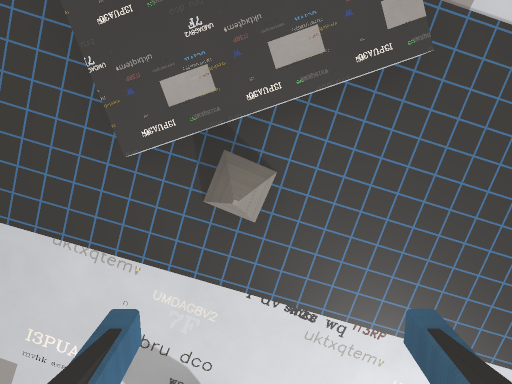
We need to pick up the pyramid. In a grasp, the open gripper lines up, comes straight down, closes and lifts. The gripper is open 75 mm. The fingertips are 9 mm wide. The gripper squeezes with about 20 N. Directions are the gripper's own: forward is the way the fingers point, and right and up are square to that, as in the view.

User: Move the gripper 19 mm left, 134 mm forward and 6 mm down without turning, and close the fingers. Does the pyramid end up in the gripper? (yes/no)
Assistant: no
